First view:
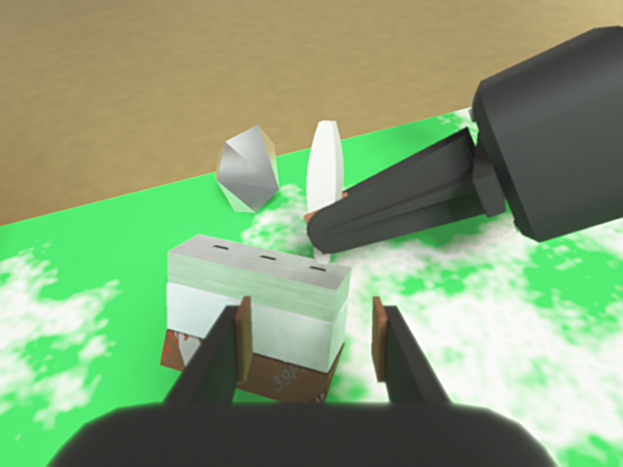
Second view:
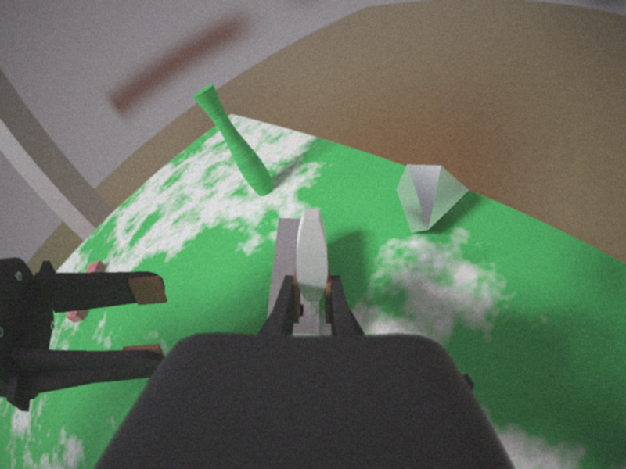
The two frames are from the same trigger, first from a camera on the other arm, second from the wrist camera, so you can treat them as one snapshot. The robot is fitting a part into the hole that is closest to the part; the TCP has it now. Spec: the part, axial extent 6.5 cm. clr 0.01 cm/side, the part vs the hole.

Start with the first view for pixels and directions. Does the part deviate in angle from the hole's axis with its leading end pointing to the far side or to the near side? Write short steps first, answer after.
If it were straight, the part would be seen about 66° from end-on
It's seen about 64° from end-on
Its back end leans 66 - 64 = 2° to the near side, so its leading end points to the far side
Answer: far side
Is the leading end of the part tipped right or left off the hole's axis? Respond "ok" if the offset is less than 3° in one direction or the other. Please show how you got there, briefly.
Leading end at (322, 263)
50 mm back along its center line: (326, 157)
If it were straight, that would be at (333, 156)
The difference has a component of 7.3 px left
At about 2.35 px/mm, that's 7.3 / 2.35 = 3.1 mm
Its back end leans asin(3.1 / 50) = 4° that way, so its leading end points right
Answer: right
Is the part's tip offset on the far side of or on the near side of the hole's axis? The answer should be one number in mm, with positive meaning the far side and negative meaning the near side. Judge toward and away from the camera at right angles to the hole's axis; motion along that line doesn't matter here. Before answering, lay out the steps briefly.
The first view: leading end at (322, 263), hole at (317, 268)
The second view: leading end at (312, 310), hole at (300, 310)
Let g be the gap along the axis, d the offset away from the first view's camera, and s the offset to the right in the first view
s ≈ 1.9 mm
In the first view it looks 2.7 mm out along the axis: 0.91 g + 0.41 d = 2.7
In the second view it looks 6.2 mm across the axis (right is positive): 0.96 d + 0.27 s = 6.2
Solving: g = 0.3 mm, d = 5.9 mm
Answer: +5.9
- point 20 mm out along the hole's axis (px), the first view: (322, 227)
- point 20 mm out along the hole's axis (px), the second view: (301, 289)
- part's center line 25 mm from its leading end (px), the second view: (312, 281)
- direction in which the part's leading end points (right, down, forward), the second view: [0.00, 0.73, 0.68]
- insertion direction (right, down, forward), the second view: [-0.06, 0.70, 0.72]
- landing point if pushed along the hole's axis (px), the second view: (312, 311)
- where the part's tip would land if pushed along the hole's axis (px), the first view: (322, 263)
